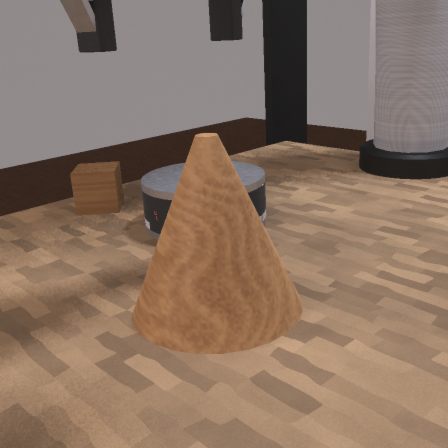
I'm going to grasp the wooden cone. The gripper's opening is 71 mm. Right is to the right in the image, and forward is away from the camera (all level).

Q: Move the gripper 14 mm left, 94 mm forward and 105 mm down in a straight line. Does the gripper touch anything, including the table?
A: Yes.
